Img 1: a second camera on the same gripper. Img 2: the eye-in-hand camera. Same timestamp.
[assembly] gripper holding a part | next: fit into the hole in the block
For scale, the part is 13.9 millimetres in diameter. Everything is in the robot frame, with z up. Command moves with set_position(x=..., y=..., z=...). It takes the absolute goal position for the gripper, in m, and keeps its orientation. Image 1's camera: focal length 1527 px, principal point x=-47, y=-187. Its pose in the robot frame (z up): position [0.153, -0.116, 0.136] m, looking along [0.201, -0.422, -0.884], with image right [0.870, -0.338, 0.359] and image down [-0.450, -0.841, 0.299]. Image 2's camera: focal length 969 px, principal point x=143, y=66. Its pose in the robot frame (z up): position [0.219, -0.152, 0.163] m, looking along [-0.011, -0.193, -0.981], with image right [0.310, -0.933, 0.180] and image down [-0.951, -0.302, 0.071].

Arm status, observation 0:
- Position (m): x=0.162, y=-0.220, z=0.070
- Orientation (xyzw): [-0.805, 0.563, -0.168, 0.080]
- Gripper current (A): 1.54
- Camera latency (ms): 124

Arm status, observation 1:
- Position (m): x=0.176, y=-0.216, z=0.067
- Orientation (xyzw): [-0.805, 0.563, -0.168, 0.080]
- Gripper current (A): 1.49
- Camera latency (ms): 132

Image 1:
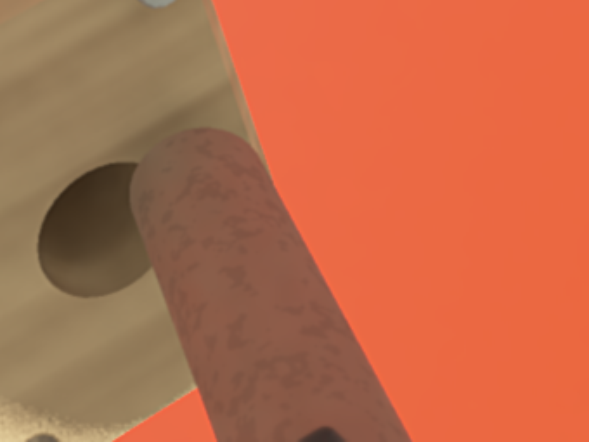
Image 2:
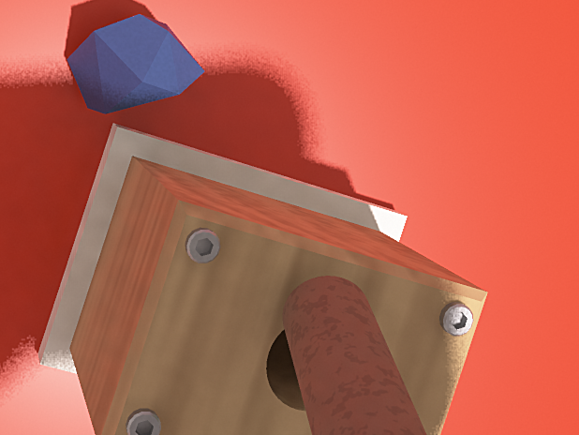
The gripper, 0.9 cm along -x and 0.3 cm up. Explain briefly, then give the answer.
Now at x=0.176, y=-0.216, z=0.067
Move by x=-0.009, y=0.000, z=0.003
x: 0.176 - 0.009 = 0.167
y: -0.216 + 0.000 = -0.216
z: 0.067 + 0.003 = 0.070
Answer: set_position(x=0.167, y=-0.216, z=0.070)
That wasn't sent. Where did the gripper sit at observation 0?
x=0.162, y=-0.220, z=0.070
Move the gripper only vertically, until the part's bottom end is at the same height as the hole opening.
set_position(x=0.176, y=-0.216, z=0.063)
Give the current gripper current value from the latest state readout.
1.49 A
